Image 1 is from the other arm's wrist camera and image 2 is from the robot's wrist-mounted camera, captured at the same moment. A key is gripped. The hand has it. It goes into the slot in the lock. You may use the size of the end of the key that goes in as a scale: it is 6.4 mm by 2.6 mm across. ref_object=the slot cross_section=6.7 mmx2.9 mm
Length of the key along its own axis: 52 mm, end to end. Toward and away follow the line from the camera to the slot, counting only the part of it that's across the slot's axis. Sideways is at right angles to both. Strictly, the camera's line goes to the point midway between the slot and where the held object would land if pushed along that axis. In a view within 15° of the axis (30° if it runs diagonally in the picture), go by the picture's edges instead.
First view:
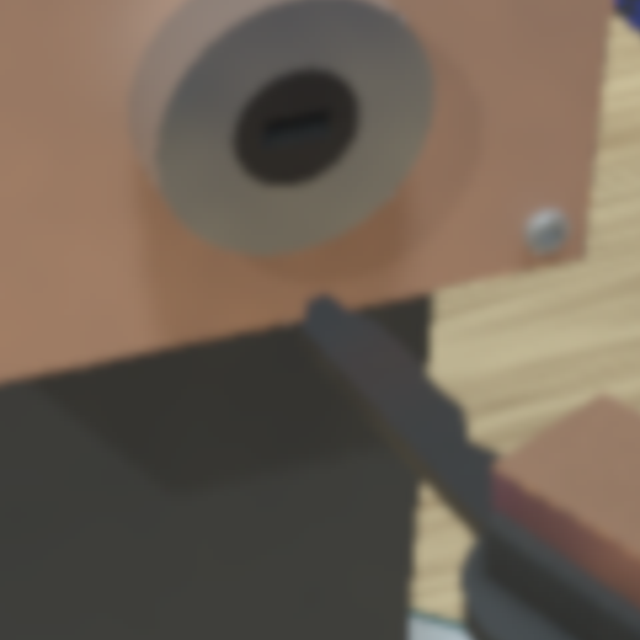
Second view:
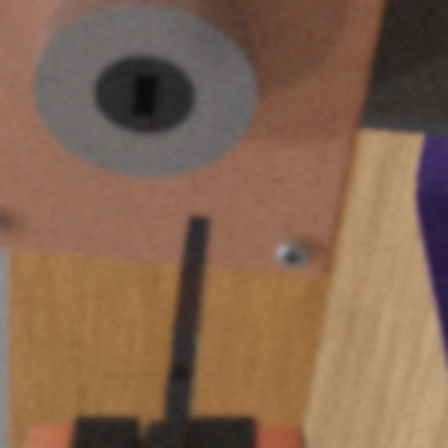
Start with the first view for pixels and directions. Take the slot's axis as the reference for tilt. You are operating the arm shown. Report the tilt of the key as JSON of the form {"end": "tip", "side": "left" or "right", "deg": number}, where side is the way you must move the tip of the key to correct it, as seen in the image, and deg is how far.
{"end": "tip", "side": "right", "deg": 5}

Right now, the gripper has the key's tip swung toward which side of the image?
Left

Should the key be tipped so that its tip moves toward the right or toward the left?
Its tip should move toward the right.

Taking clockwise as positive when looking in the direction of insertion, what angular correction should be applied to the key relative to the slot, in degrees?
6°

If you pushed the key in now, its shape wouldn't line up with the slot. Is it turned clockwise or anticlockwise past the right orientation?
It's turned anticlockwise past it.

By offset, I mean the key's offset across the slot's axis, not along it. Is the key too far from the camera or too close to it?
Too far from the camera, by 4 mm.

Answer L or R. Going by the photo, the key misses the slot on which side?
L
